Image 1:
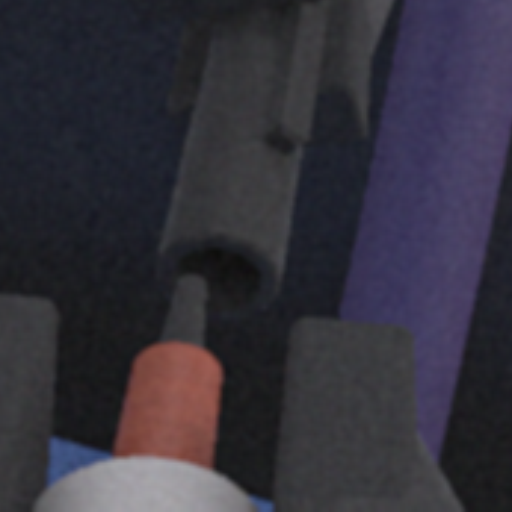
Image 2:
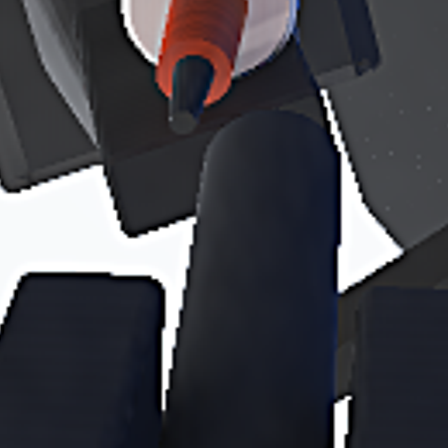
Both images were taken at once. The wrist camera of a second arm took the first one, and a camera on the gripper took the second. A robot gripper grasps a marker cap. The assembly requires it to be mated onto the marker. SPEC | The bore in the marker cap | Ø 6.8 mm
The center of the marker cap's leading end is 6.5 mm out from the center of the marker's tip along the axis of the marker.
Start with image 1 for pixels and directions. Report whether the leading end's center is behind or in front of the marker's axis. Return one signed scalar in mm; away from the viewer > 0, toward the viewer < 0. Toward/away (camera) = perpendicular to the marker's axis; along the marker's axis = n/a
6.6
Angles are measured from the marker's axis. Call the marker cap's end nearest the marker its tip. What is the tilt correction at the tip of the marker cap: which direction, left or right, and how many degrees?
Right, 2.3°
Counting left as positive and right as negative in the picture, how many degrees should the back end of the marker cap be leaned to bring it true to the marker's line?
2.3°
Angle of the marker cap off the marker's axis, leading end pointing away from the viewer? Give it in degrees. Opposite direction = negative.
-0.1
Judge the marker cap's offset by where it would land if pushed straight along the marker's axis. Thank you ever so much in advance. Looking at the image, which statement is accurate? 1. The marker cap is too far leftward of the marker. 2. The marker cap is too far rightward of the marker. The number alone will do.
2
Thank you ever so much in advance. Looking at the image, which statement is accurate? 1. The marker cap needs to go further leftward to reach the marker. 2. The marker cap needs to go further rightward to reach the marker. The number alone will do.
1
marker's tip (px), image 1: (191,284)
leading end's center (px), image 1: (217,279)
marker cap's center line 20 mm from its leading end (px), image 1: (253,100)
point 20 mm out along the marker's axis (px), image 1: (224,89)
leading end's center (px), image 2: (273,167)
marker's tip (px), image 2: (182,122)
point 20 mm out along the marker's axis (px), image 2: (143,291)
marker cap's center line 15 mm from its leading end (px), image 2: (259,308)
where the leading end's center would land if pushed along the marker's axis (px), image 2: (279,118)
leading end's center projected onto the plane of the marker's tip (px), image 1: (206,350)
